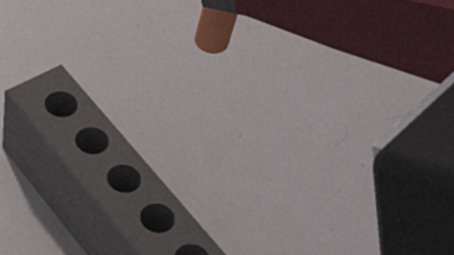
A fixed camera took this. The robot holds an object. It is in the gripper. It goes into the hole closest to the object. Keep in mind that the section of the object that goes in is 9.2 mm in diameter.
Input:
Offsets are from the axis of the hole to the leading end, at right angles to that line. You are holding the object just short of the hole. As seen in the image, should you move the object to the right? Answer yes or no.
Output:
No

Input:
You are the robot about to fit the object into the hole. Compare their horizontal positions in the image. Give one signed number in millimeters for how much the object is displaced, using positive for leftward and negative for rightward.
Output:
-1 mm
